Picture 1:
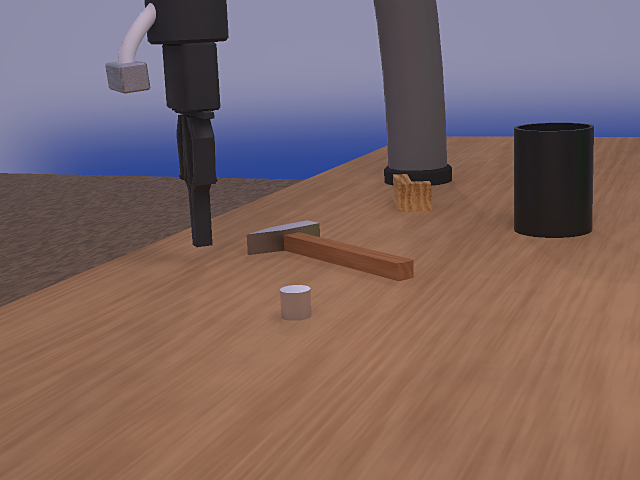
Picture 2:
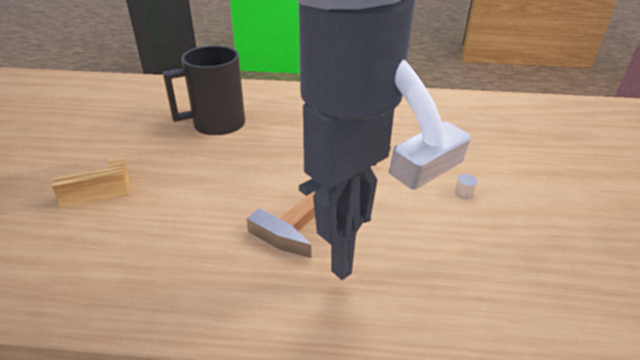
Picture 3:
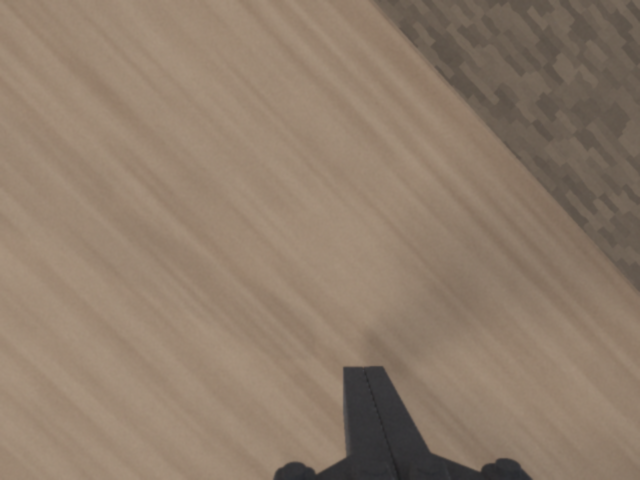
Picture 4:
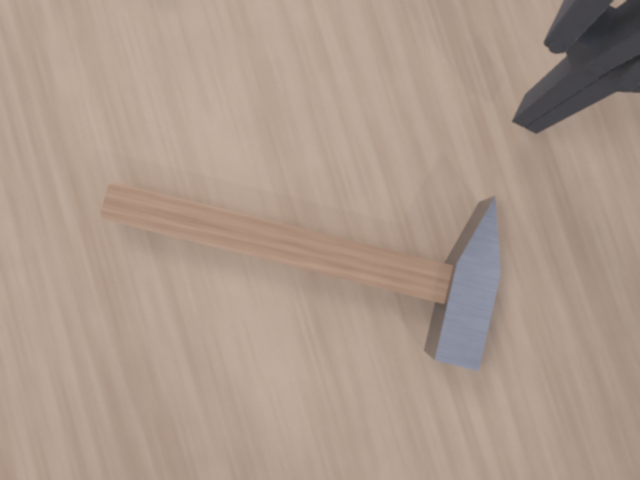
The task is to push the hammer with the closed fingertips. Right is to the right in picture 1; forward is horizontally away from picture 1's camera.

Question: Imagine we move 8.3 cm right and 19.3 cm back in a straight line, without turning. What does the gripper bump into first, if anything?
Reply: The steel cylinder
